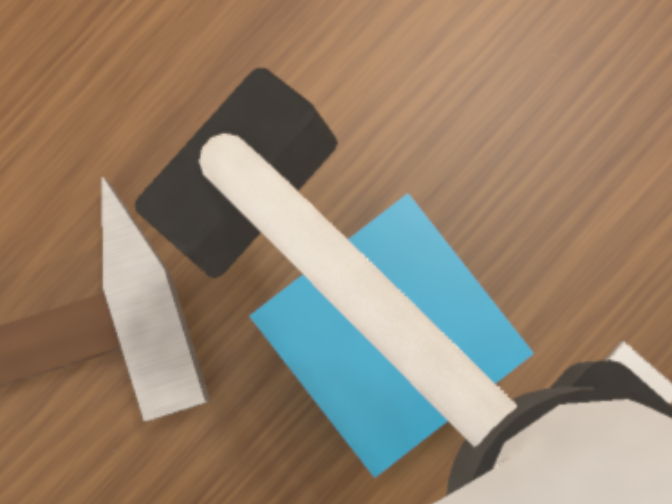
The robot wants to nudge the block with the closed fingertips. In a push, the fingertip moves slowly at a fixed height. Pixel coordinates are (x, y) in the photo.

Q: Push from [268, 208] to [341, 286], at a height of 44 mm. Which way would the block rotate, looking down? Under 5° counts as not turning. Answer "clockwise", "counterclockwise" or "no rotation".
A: no rotation
